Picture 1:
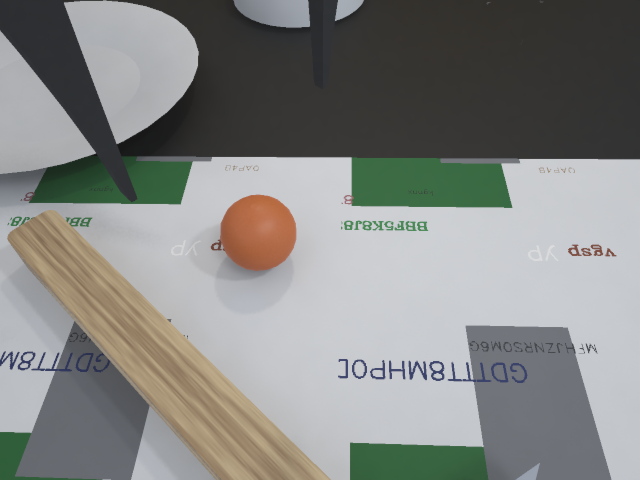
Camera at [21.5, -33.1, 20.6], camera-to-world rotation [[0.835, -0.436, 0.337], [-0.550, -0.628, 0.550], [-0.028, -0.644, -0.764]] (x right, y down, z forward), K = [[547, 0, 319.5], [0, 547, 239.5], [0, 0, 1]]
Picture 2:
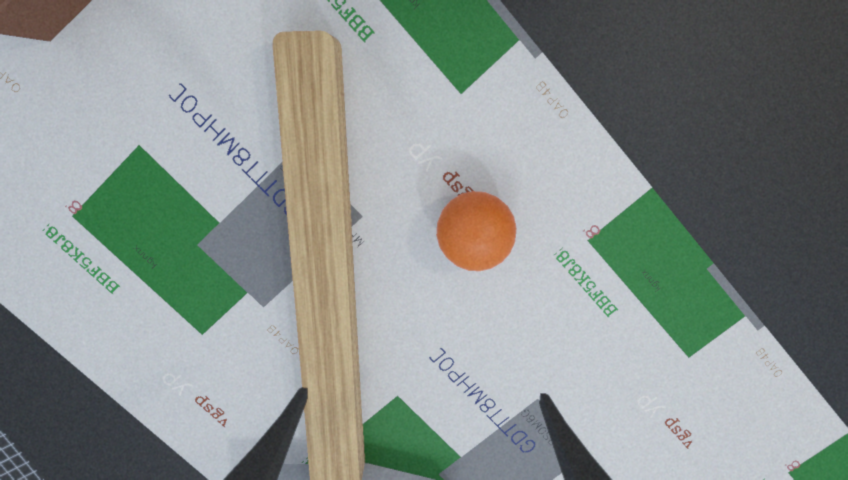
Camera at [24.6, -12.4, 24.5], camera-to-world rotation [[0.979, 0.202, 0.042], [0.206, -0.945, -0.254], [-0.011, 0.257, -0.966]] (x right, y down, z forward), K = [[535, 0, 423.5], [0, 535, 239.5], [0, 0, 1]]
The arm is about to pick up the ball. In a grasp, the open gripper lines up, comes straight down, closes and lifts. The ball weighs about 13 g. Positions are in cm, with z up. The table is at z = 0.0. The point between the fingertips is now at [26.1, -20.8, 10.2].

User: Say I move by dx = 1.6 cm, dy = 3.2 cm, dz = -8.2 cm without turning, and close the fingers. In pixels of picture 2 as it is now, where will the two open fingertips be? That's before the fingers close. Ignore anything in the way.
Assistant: [396, 233] and [556, 237]

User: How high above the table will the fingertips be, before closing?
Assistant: 2.0 cm

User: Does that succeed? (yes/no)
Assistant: yes
